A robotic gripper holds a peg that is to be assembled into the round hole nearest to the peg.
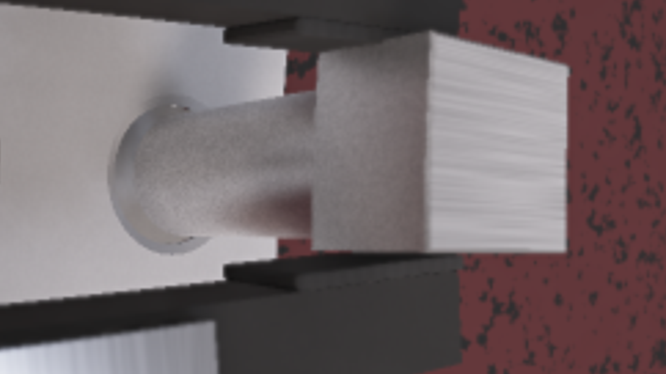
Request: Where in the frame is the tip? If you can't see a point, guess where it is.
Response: (184, 175)
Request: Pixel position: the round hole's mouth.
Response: (174, 174)
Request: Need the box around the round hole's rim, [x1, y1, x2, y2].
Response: [116, 104, 228, 243]
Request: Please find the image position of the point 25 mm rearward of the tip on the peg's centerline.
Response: (252, 169)
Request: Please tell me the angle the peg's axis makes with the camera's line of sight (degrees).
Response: 29
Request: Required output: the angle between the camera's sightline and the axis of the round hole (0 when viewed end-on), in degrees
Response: 31
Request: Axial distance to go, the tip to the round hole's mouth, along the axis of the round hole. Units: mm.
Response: 5 mm
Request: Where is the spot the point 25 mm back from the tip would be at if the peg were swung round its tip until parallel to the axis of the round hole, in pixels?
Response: (259, 177)
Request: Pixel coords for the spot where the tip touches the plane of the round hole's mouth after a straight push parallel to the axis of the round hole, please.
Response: (172, 174)
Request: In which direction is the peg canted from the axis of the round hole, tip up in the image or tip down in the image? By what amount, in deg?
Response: 3° down
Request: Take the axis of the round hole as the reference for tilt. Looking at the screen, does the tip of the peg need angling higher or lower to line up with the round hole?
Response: Higher
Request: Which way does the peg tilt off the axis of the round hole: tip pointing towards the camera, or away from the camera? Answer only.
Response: Away
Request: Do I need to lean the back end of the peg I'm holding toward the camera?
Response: No.
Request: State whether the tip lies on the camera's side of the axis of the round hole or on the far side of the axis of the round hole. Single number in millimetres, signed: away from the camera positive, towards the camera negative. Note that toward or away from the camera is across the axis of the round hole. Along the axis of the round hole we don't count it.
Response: 0
